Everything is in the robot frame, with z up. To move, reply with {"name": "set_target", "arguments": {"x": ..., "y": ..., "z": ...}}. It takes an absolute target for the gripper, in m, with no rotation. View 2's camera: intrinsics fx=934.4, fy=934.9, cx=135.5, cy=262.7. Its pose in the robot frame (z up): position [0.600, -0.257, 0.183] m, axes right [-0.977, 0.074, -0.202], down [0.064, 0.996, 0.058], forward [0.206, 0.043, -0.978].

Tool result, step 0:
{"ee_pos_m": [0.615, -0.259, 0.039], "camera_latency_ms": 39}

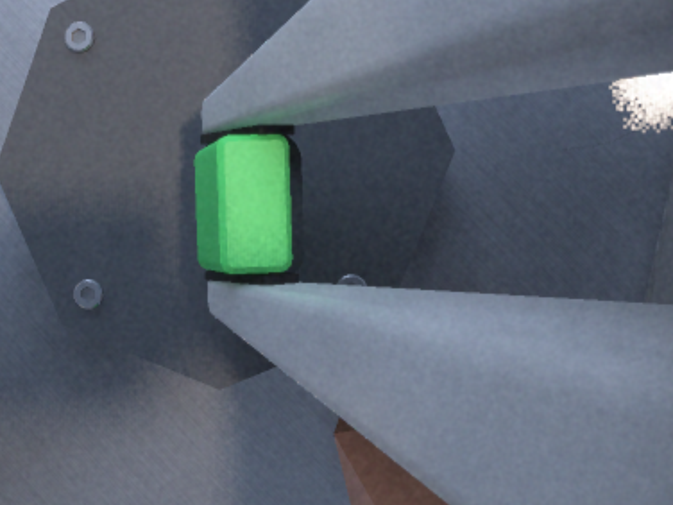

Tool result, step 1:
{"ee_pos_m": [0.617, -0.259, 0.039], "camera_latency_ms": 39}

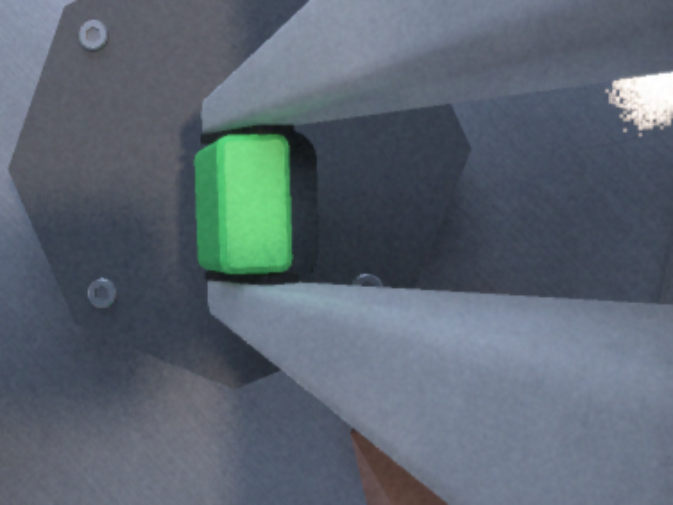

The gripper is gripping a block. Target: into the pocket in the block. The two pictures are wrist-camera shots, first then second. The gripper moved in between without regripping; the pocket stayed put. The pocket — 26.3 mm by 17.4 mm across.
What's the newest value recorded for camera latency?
39 ms
